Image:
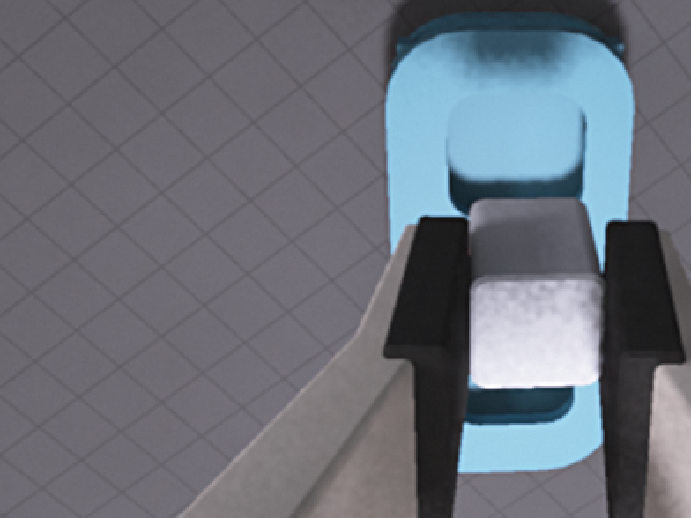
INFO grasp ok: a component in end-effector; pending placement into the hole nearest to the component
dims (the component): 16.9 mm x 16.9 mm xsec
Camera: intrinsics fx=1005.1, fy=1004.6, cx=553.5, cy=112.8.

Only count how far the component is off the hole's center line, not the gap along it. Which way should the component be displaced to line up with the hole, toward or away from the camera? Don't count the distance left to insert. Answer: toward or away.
away
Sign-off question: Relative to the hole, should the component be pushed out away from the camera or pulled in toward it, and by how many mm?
Out away from the camera, 1.2 mm
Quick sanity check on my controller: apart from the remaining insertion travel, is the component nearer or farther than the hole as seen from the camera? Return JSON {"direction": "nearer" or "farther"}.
{"direction": "nearer"}
